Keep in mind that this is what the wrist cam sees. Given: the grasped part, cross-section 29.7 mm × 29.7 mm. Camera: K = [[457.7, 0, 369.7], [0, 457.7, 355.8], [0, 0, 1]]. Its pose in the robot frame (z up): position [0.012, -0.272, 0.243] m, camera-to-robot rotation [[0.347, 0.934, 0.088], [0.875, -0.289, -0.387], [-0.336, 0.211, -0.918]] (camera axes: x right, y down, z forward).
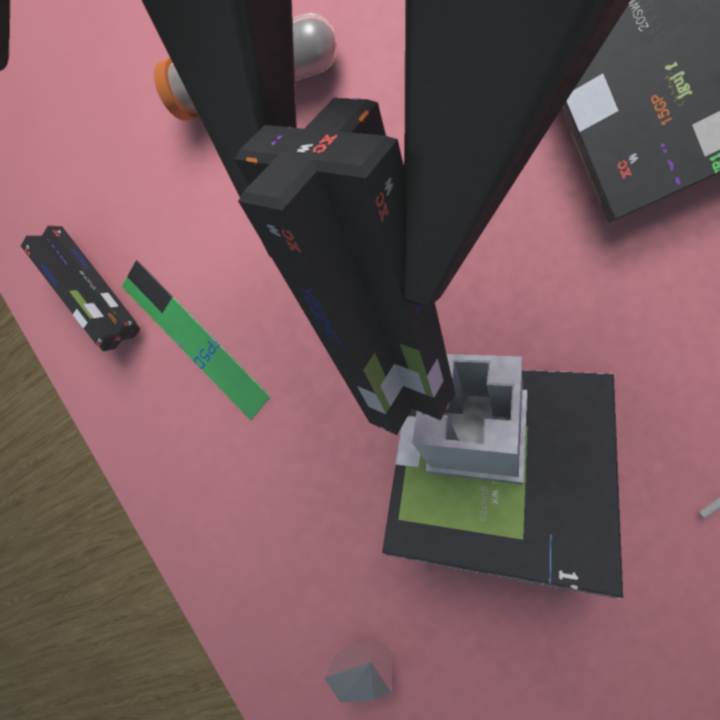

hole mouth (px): (467, 399)
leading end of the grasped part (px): (406, 392)
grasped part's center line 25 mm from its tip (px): (389, 347)
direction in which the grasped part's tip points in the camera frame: [0.26, 0.55, 0.79]
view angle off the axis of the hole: 21°
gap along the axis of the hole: 42 mm
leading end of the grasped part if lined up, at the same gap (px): (453, 353)
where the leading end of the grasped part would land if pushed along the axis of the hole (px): (430, 430)
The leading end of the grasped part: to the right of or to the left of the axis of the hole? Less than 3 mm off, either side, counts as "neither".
left
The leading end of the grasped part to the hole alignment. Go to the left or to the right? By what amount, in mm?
18 mm right
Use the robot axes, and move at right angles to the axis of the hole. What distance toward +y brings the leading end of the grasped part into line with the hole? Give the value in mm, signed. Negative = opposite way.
16
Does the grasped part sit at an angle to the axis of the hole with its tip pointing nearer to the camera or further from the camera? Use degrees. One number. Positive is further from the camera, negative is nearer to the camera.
-7
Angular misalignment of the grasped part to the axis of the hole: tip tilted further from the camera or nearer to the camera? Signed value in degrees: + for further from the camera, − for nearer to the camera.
-7
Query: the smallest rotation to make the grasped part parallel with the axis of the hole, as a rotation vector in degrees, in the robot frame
[3, 7, 0]
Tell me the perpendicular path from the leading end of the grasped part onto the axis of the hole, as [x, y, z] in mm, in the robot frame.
[-6.2, 16.2, -8.7]
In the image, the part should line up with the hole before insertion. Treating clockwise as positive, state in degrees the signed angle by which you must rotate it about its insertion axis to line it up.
-19°
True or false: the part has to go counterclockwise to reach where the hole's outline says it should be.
True.
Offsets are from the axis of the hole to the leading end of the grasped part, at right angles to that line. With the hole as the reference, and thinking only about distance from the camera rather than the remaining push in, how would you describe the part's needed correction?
Further from the camera
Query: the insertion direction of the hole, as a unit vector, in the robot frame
[0.58, -0.20, -0.79]
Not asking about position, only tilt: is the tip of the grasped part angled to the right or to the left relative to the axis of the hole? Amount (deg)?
4° left
